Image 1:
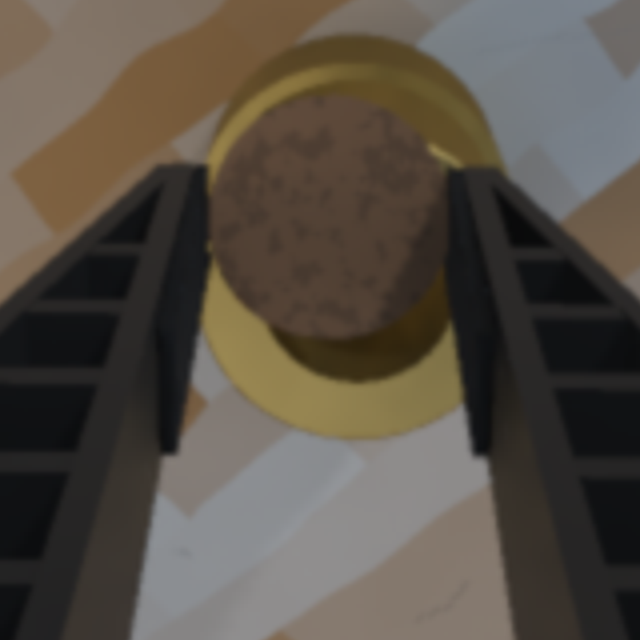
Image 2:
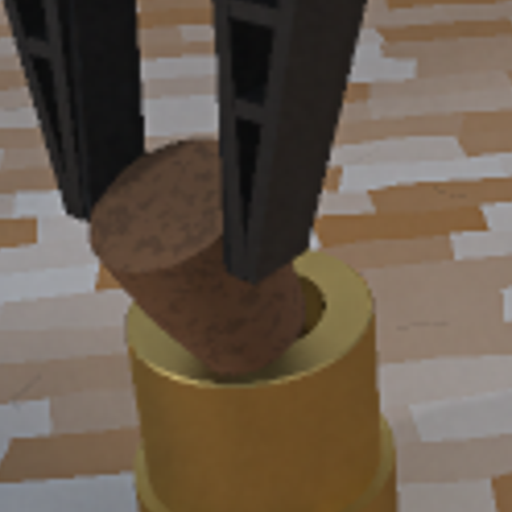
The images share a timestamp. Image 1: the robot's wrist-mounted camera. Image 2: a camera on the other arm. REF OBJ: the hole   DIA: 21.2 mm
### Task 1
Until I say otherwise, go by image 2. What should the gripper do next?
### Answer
Swing the held bung's tail end 19.5° right and 12.6° away from the camera, pivoting on its leading end. Move the held bung 8.6 mm away from the camera. Then push it straight in.

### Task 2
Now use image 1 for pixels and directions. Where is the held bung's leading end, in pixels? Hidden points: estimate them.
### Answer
(304, 240)

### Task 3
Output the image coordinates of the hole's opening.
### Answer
(358, 289)

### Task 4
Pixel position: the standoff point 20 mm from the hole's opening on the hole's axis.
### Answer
(361, 358)

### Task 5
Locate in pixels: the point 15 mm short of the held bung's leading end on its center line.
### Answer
(319, 226)

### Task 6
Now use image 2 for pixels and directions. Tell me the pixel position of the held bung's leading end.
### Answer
(250, 325)

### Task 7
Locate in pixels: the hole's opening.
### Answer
(249, 308)

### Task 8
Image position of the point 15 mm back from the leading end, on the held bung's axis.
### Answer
(203, 254)

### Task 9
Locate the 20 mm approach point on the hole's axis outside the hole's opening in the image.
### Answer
(237, 185)

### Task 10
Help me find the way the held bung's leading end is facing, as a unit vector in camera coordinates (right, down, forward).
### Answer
[0.33, 0.66, 0.67]

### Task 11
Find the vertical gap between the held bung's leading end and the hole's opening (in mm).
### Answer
3.3

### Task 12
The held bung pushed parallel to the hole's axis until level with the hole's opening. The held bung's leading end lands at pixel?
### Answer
(252, 344)

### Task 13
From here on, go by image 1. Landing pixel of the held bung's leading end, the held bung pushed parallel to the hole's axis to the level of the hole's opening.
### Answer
(305, 230)
